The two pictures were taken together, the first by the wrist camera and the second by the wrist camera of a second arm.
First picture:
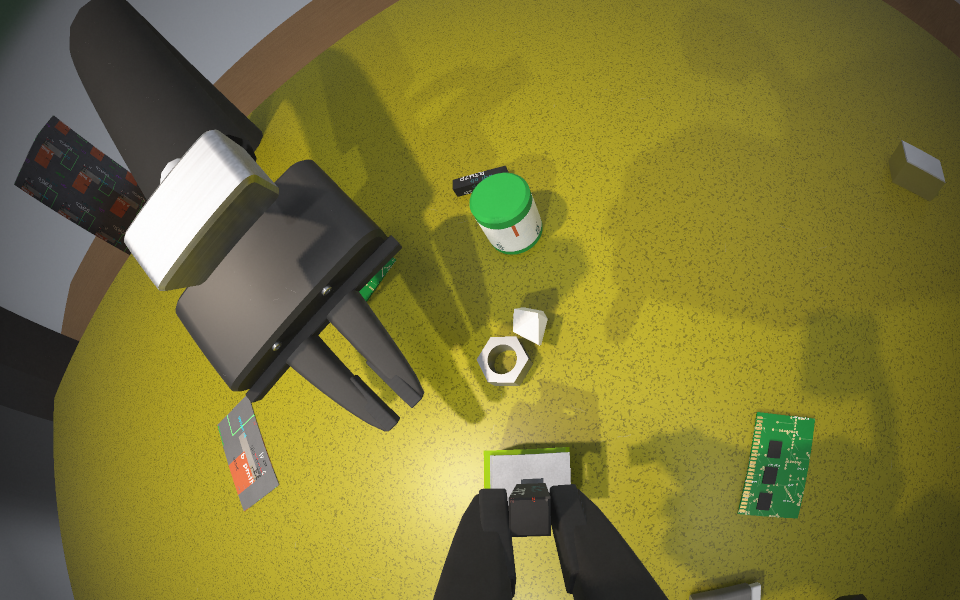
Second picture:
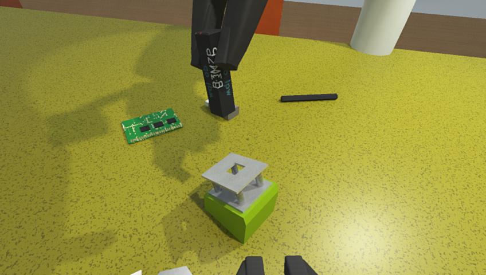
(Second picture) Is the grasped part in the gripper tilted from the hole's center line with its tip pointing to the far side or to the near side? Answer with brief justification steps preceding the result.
If it were straight, the grasped part would be seen about 71° from end-on
It's seen about 62° from end-on
Its rear end leans 71 - 62 = 9° to the near side, so its tip points to the far side
=> far side
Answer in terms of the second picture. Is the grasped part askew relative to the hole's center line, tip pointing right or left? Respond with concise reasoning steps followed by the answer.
Tip at x=223, y=112
30 mm back along its center line: x=213, y=56
If it were straight, that would be at x=206, y=56
The difference has a component of 6.4 px right
At about 2.08 px/mm, that's 6.4 / 2.08 = 3.1 mm
Its rear end leans asin(3.1 / 30) = 6° that way, so its tip points left
=> left
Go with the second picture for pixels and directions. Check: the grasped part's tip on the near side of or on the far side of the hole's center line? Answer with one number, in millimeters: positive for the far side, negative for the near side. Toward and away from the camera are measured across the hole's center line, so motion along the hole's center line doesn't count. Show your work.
Tip at x=223, y=112, hole at x=234, y=168
Gap along the axis ≈ 42.3 mm
Pushed straight in, it lands at x=241, y=173
Its miss has a component of 6.6 px to the near side
Scale that way ≈ 0.88 px/mm
Offset = 6.6 / 0.88 = 7.5 mm
=> -7.5
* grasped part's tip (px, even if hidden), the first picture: x=531, y=497
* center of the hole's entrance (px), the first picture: x=532, y=490
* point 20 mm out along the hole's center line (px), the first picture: x=541, y=494
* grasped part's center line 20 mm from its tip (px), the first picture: x=530, y=505
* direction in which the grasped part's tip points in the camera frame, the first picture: [0.14, 0.38, 0.91]
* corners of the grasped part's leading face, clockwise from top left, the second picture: x=212, y=113, x=223, y=107, x=234, y=111, x=223, y=117
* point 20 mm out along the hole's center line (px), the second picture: x=226, y=142
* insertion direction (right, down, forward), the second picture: [0.23, 0.86, 0.45]
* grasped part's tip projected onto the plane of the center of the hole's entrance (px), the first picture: x=514, y=486
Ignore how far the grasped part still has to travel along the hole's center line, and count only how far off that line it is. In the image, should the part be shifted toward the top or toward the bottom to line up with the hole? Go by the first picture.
Toward the bottom
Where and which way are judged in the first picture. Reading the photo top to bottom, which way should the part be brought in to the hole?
Toward the bottom
